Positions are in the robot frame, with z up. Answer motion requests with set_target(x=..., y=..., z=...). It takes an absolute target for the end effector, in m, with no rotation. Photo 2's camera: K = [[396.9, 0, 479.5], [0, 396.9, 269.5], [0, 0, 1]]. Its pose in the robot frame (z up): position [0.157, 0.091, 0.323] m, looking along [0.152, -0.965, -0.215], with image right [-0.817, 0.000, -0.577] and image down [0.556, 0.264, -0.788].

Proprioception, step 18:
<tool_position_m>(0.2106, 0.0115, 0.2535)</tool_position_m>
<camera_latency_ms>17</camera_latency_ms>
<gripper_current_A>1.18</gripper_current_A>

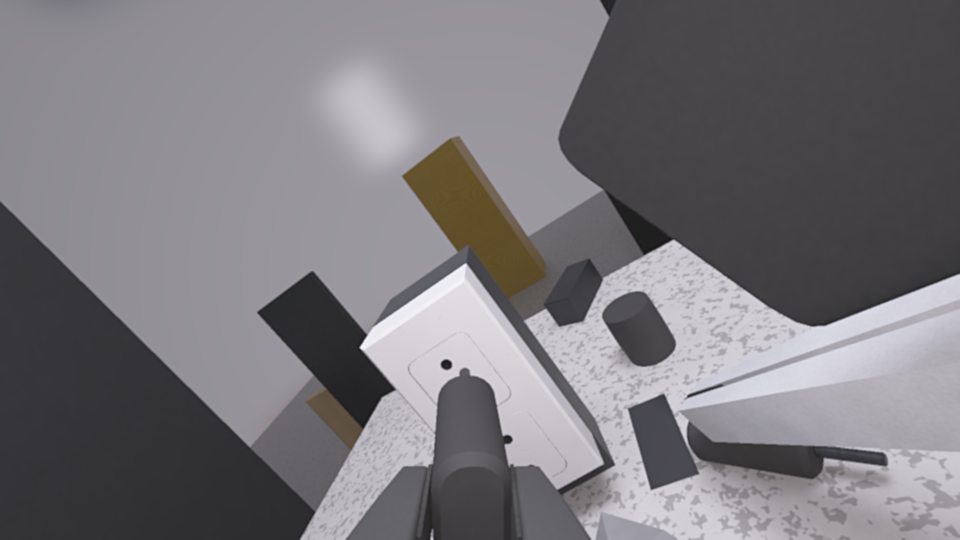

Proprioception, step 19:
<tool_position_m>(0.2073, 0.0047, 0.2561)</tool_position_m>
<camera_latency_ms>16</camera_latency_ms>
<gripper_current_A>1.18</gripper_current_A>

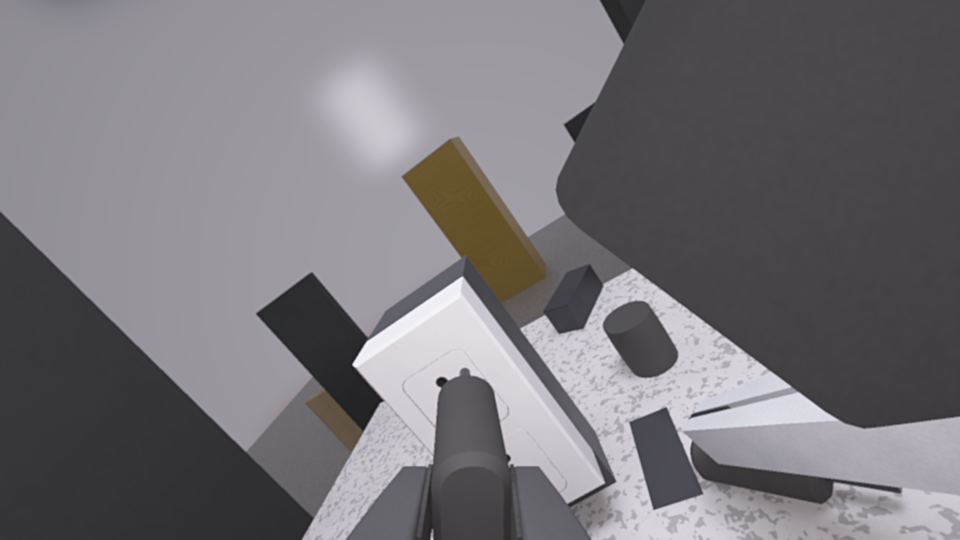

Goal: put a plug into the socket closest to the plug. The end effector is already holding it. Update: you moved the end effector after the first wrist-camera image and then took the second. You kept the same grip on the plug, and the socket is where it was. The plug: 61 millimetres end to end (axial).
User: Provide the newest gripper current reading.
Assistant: 1.18 A

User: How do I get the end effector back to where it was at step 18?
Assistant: set_target(x=0.2106, y=0.0115, z=0.2535)

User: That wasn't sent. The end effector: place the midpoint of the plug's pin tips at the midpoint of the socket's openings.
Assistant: set_target(x=0.2125, y=0.0024, z=0.2551)
